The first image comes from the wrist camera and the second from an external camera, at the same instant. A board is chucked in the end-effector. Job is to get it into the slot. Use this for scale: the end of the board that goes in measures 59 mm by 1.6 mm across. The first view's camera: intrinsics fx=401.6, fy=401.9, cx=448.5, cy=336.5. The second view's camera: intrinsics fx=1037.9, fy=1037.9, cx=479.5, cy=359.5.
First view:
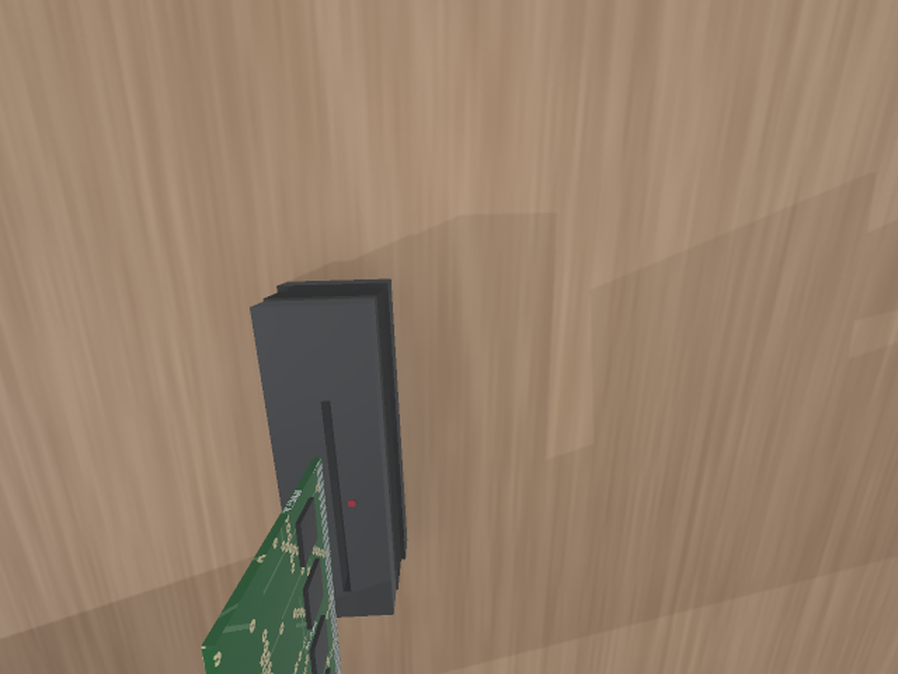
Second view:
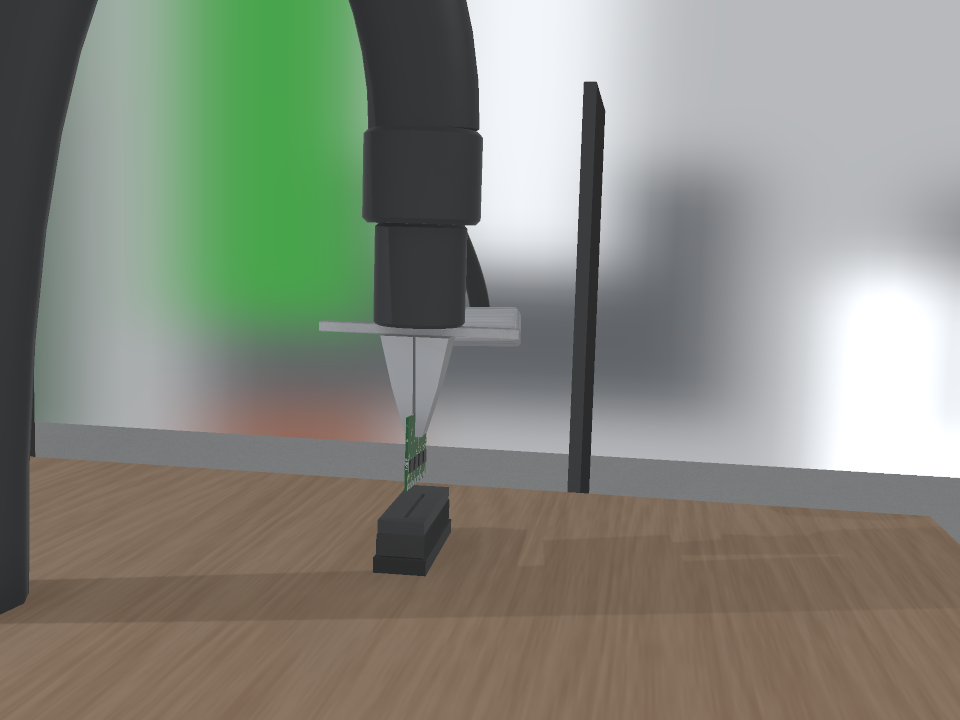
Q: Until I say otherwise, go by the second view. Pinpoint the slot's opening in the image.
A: (415, 505)
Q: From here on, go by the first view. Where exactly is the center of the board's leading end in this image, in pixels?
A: (328, 570)
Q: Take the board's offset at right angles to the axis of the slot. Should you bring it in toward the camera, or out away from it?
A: In toward the camera
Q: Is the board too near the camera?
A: No
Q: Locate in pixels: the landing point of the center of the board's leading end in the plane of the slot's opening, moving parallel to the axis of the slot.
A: (343, 524)
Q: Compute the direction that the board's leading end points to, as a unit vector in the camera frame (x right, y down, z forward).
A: [-0.03, -0.21, 0.98]
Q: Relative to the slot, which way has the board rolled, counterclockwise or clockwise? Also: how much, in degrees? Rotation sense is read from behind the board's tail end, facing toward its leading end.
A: 0°
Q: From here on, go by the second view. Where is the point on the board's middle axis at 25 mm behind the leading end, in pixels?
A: (416, 443)
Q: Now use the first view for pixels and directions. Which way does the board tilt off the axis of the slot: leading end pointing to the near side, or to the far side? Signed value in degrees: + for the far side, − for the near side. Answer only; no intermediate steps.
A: 3
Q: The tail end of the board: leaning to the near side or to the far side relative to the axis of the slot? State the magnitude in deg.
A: near side, 3°
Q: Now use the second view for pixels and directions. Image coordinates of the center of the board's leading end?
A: (415, 483)
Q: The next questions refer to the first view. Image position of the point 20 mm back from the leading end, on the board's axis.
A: (300, 653)
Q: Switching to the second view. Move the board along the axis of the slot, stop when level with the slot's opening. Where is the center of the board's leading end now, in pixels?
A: (414, 508)
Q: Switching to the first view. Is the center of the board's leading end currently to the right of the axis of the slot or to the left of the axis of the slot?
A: right
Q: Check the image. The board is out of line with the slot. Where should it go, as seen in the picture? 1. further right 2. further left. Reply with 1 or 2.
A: 2
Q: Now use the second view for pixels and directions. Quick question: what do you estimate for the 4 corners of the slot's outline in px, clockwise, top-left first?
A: (421, 494), (425, 494), (407, 517), (403, 517)
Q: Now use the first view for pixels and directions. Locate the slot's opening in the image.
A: (337, 503)
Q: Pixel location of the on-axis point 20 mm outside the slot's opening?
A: (316, 563)
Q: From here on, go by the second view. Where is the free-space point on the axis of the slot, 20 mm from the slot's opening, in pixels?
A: (415, 473)
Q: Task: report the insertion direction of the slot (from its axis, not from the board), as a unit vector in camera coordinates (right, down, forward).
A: [-0.03, 0.99, 0.11]
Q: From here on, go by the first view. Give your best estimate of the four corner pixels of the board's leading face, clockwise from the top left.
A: (314, 460), (322, 460), (341, 668), (334, 668)
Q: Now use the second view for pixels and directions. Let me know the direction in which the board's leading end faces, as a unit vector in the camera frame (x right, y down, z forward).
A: [-0.03, 1.00, 0.05]
